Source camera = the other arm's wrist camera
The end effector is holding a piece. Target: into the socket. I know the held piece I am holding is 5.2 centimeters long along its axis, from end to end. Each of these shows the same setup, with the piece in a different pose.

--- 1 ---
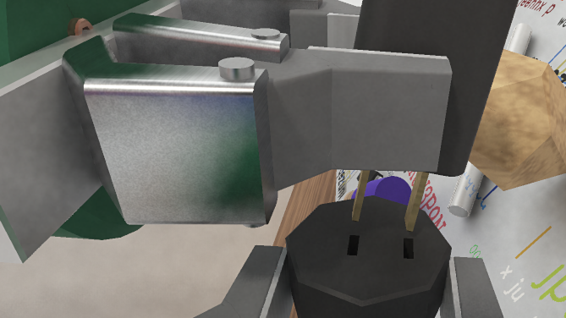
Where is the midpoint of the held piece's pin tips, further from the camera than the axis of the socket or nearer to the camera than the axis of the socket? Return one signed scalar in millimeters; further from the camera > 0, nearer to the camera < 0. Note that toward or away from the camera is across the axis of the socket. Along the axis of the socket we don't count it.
4.8
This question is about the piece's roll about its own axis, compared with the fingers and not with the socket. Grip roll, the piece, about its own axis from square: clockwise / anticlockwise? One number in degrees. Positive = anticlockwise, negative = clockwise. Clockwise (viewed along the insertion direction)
1
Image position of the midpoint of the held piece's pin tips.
[381, 221]

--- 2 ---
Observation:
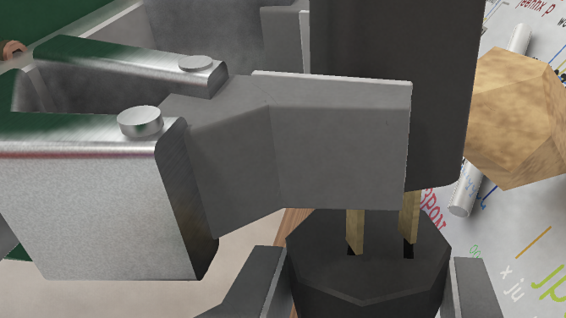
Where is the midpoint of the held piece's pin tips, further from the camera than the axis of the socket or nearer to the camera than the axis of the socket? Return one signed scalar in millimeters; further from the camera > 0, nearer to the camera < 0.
-2.8
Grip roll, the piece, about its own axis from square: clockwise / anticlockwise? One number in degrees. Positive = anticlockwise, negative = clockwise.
29
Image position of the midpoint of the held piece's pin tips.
[380, 242]

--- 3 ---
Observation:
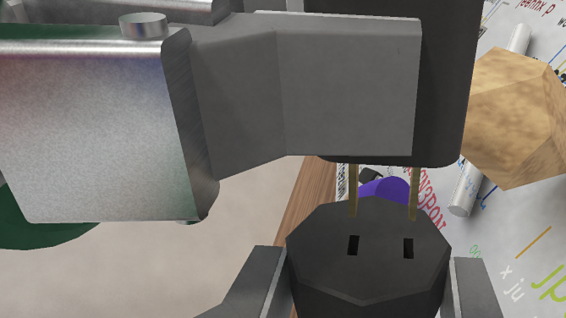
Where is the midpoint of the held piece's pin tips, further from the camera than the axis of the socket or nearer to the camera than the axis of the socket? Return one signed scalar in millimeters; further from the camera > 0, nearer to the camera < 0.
0.0
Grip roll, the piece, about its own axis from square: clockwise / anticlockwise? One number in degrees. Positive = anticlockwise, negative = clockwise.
0
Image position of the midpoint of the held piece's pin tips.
[382, 211]

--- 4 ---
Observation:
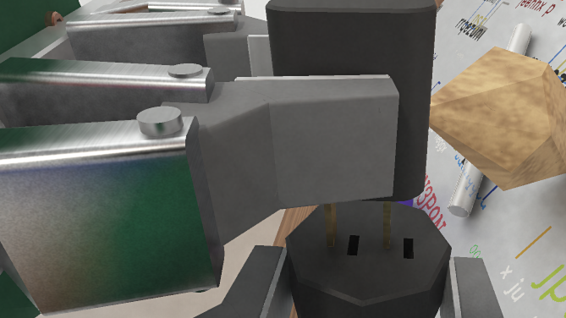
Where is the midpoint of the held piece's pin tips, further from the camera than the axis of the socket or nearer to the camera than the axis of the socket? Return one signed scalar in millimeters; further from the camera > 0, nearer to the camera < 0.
1.5
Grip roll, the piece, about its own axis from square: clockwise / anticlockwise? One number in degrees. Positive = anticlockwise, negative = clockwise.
-12
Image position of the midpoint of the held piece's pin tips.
[359, 240]
